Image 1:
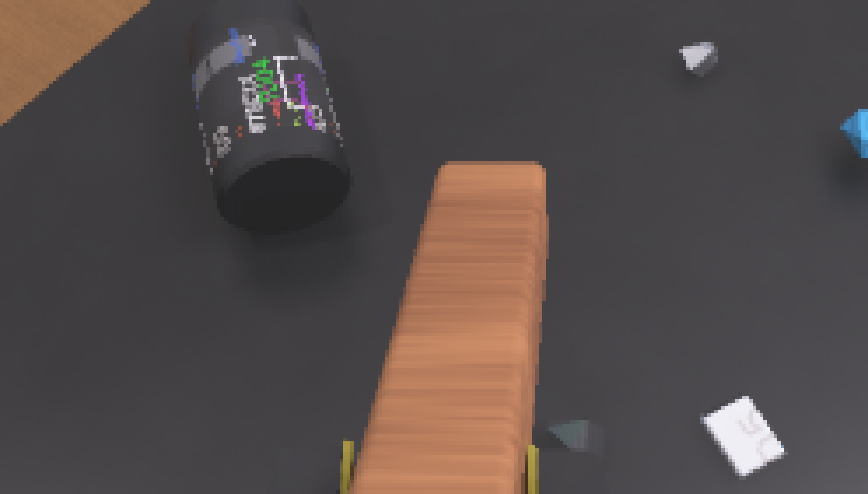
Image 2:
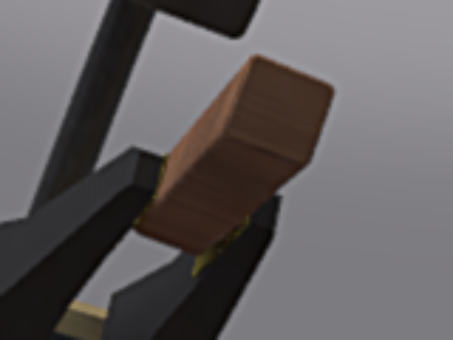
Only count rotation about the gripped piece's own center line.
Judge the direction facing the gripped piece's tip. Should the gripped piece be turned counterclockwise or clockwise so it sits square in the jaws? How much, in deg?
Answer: counterclockwise, 4 degrees
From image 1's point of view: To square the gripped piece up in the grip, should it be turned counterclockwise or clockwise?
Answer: clockwise
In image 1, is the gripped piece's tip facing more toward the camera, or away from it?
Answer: away
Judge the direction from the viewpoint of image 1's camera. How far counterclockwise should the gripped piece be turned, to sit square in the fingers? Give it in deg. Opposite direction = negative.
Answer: -4
